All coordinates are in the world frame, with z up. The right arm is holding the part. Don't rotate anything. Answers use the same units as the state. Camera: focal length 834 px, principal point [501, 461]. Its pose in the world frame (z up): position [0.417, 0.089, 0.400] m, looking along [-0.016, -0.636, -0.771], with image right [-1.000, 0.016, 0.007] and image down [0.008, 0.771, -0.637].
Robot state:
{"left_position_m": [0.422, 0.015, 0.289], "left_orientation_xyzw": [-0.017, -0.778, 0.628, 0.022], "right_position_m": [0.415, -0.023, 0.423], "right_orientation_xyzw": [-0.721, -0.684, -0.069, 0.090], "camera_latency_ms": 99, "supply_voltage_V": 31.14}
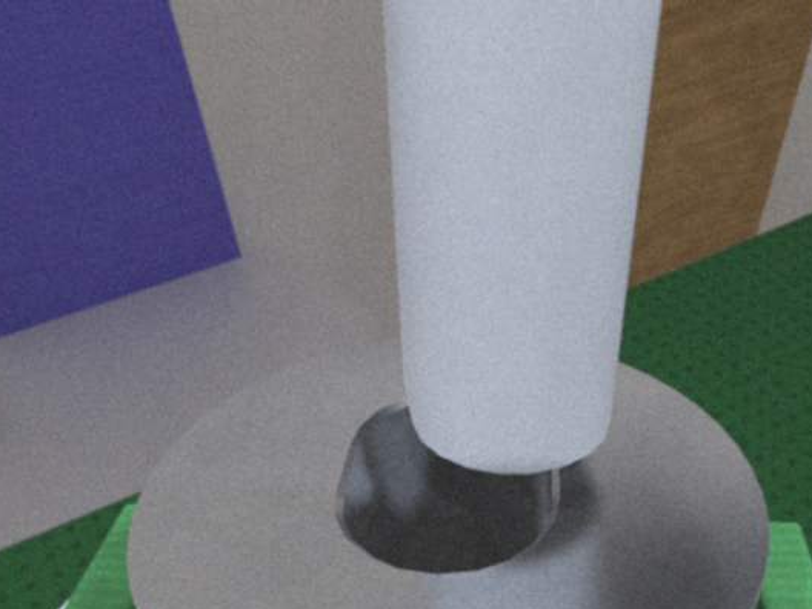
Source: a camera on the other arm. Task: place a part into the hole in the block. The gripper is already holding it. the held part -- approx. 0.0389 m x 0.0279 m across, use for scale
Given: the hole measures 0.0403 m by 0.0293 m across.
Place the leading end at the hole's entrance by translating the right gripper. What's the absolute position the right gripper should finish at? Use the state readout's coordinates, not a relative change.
[0.423, -0.014, 0.418]
